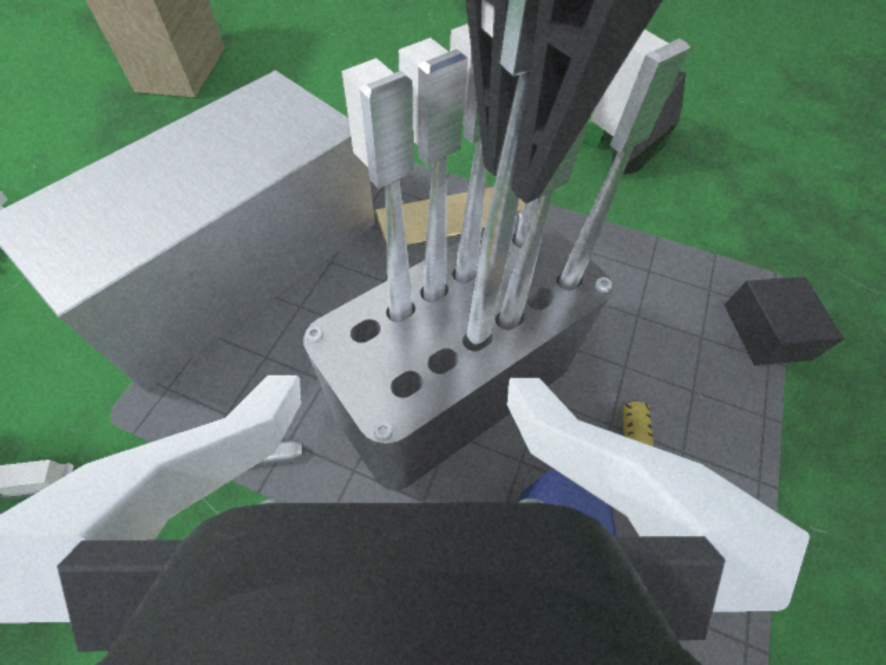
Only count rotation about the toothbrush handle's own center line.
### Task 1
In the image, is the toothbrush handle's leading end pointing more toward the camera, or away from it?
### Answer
away

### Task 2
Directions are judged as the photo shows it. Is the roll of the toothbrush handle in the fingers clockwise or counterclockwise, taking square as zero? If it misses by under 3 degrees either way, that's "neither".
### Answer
clockwise
